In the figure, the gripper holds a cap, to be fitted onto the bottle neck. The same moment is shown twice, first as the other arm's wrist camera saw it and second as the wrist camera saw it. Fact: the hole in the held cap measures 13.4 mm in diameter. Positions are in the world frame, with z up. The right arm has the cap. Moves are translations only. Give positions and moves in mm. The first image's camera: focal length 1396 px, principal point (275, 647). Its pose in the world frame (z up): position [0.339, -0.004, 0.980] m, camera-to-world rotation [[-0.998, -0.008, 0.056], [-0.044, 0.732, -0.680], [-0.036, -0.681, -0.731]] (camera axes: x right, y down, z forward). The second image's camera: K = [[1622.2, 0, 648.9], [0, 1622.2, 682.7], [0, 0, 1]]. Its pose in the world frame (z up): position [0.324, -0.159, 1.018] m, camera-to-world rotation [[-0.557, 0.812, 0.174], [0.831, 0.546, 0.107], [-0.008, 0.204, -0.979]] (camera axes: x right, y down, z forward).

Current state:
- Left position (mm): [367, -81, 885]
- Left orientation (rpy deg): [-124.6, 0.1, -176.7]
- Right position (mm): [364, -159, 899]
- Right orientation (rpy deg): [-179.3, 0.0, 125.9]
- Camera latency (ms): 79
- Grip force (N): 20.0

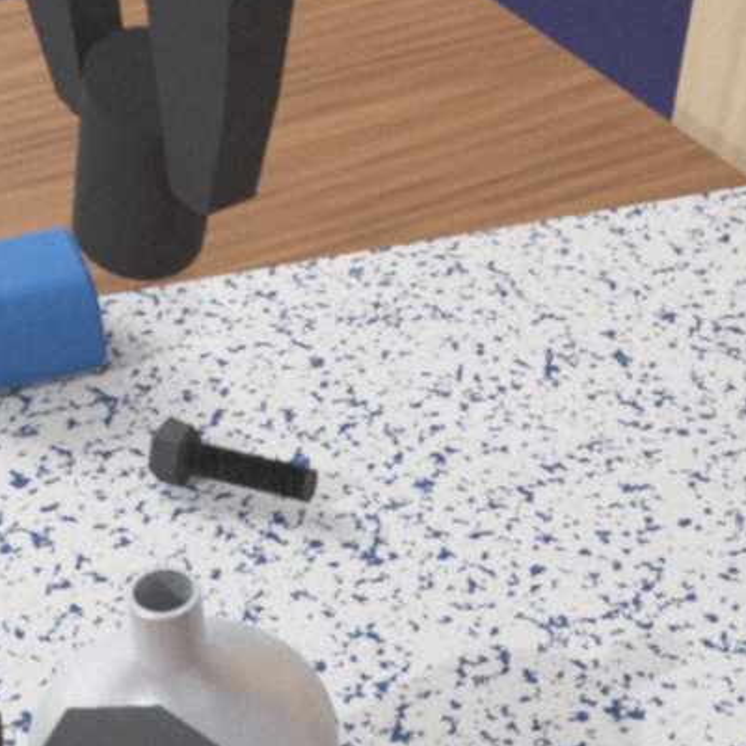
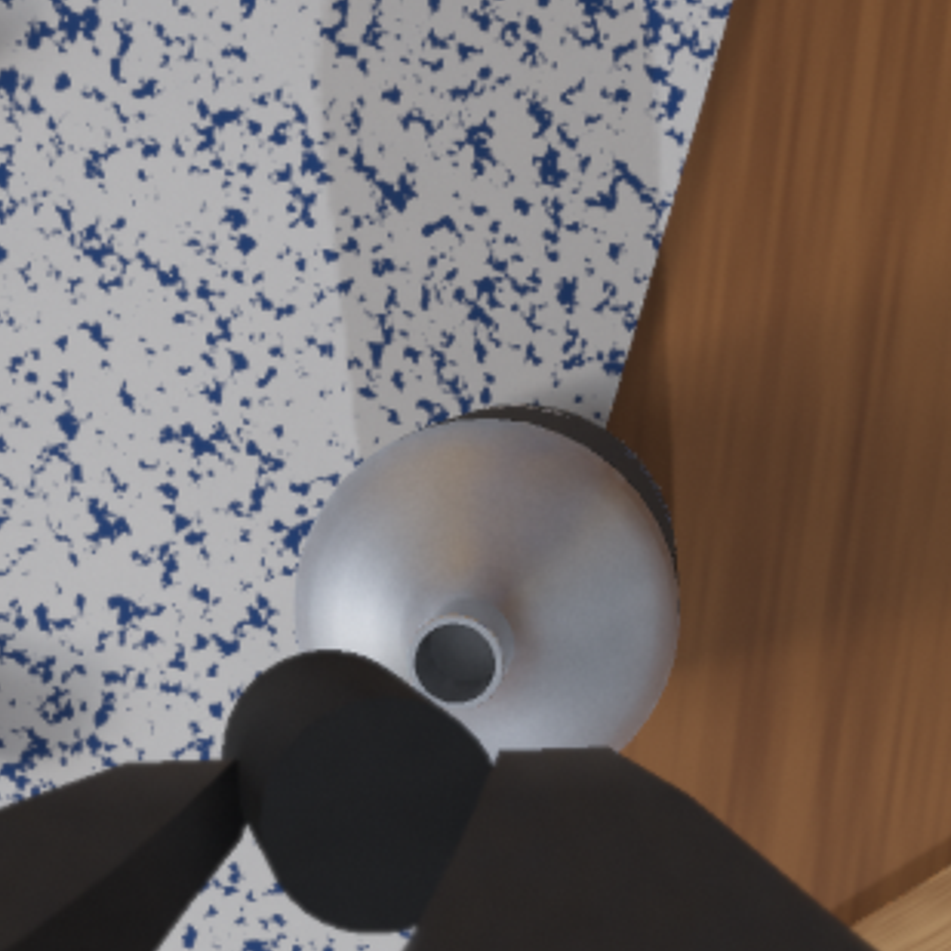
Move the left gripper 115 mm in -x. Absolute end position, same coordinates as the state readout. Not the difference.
[252, -81, 885]
